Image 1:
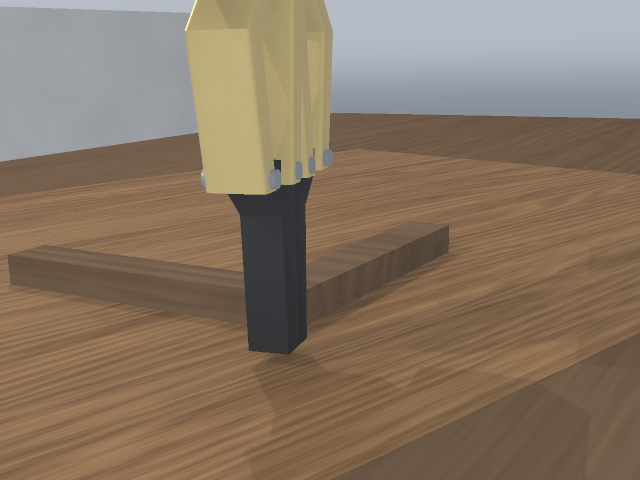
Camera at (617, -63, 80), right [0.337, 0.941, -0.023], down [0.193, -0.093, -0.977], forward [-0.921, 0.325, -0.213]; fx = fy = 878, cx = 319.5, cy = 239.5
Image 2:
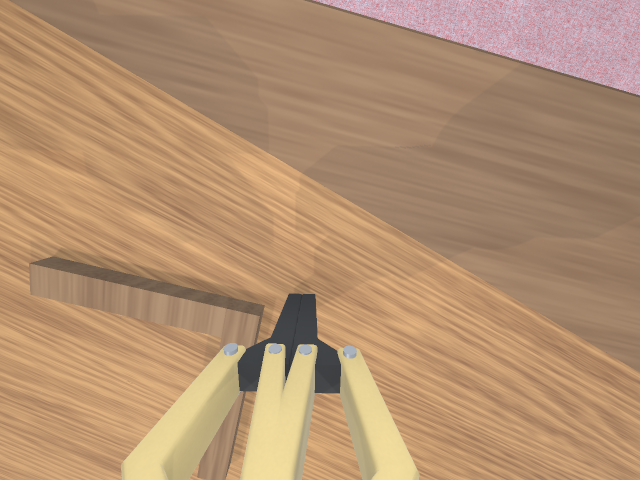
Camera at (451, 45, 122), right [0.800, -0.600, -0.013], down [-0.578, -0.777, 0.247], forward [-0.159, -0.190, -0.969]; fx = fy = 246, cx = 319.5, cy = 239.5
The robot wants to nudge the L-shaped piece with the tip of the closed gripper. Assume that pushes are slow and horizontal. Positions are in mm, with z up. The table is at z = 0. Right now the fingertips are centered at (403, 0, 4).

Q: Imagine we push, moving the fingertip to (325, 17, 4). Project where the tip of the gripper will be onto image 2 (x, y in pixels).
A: (176, 355)

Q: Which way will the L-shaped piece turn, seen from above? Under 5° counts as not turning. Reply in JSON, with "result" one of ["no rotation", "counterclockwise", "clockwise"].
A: {"result": "counterclockwise"}
